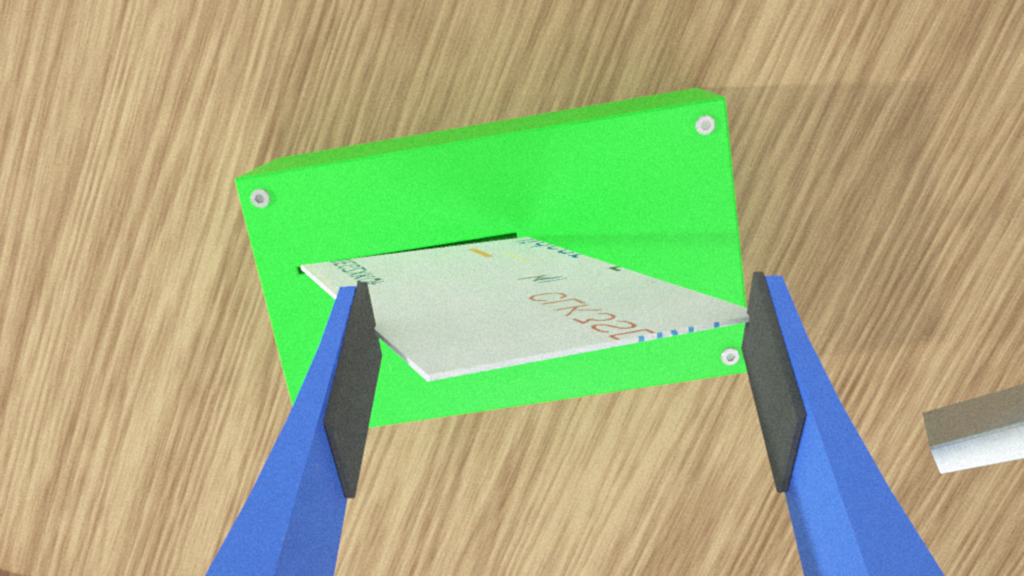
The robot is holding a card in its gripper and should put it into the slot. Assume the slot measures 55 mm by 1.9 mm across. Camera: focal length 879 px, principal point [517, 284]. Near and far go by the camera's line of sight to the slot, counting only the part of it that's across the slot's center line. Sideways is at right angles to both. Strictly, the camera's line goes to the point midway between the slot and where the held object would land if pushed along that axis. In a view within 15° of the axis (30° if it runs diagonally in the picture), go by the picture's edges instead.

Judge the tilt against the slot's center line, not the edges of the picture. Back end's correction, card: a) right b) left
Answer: b

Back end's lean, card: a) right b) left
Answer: a

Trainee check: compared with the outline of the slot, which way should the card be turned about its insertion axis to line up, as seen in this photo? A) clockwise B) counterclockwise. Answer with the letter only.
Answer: B

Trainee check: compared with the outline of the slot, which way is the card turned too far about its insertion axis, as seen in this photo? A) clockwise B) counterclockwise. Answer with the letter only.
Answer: A

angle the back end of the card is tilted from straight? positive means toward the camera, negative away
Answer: +17°

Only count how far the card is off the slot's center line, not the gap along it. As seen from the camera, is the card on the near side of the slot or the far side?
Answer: near

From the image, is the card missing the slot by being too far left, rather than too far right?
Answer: No

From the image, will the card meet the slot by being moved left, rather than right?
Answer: Yes

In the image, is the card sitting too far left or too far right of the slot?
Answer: Right
